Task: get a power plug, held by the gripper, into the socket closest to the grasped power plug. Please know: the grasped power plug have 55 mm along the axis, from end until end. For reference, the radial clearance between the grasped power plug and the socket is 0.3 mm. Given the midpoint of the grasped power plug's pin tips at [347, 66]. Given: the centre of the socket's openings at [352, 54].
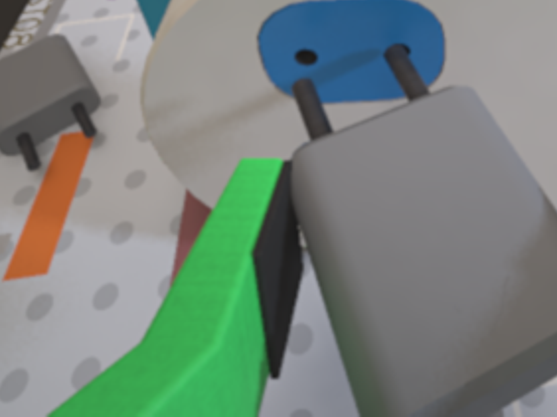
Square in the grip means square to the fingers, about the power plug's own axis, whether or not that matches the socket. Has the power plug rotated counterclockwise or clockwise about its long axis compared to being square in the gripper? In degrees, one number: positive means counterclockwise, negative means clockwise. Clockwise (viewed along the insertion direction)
-1

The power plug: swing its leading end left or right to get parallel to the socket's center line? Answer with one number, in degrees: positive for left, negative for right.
-22

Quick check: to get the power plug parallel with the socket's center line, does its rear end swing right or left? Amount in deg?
Left, 22°

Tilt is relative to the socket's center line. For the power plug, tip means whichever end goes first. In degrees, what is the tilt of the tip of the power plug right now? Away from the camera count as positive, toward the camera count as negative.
-2°

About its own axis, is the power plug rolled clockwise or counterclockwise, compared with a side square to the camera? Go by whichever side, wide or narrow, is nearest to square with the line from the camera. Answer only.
Clockwise

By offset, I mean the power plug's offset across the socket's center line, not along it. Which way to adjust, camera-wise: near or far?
Far.

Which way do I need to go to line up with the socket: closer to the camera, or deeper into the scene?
Deeper into the scene.

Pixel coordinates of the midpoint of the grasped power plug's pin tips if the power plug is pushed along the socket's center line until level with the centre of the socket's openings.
[348, 47]

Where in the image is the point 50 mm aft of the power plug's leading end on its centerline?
[483, 346]

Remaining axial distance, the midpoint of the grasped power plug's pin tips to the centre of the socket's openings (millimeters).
5.2 mm

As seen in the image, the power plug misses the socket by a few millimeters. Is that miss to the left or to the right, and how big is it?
To the left, 0.8 mm

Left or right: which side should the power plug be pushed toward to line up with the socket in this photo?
right
